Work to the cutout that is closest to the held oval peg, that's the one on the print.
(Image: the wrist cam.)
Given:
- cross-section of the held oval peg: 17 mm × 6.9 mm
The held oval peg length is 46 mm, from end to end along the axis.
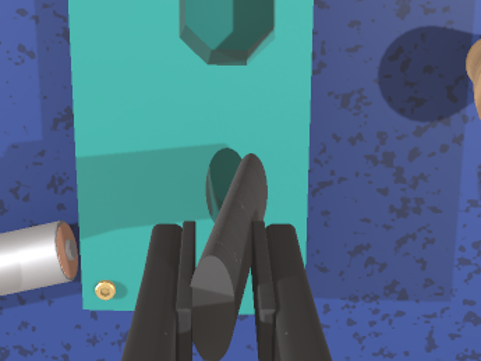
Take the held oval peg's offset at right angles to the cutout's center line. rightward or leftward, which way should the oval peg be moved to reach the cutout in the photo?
leftward
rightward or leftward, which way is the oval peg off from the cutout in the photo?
rightward
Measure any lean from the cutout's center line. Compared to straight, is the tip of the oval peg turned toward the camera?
No
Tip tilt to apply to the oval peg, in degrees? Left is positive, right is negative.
+7°
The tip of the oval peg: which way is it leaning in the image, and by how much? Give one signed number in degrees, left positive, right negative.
-7°
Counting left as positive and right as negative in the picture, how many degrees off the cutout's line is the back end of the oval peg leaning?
7°
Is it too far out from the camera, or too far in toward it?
Too far in toward the camera, 3.8 mm.
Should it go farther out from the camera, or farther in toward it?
Farther out from the camera, 3.8 mm.
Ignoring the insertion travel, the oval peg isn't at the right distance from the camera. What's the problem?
It's too close to the camera.
